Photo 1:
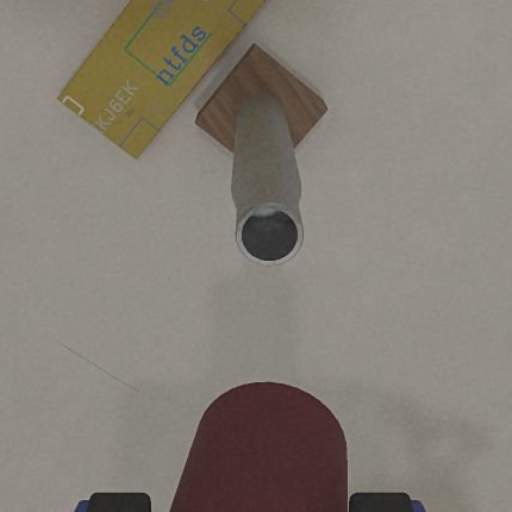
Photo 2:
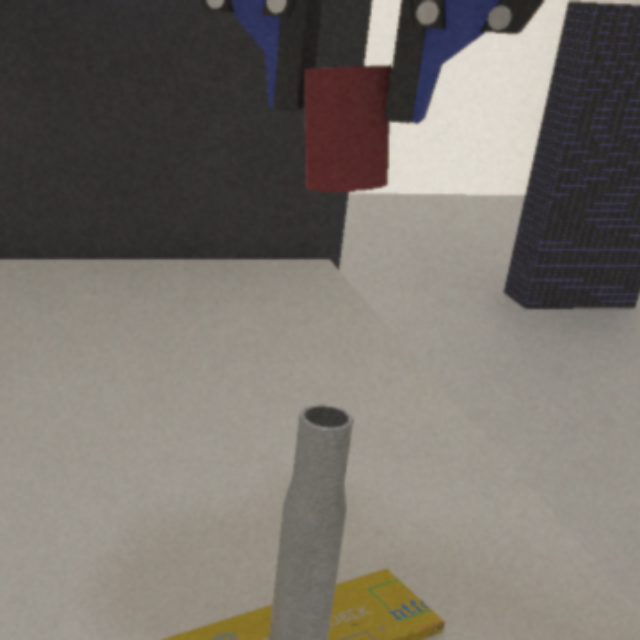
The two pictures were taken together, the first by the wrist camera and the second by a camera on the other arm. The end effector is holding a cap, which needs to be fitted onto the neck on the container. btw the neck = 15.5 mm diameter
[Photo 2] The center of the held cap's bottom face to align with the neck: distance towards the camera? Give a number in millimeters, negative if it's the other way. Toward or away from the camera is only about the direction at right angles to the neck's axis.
-2.4
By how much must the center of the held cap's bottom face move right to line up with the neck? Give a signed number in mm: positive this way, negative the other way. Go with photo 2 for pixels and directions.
2.2
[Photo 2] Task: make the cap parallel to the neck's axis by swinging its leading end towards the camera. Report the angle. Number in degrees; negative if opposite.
-5
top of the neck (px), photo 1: (269, 235)
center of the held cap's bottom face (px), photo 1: (270, 447)
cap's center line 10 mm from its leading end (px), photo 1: (262, 501)
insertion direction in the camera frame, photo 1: [0.00, -0.33, 0.94]
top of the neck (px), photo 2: (326, 416)
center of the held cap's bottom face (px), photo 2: (346, 186)
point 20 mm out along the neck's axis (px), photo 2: (334, 352)
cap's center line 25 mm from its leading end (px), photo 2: (347, 77)
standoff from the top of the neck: 65.4 mm
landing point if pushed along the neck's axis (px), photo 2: (318, 419)
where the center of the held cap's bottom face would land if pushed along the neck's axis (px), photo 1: (262, 246)
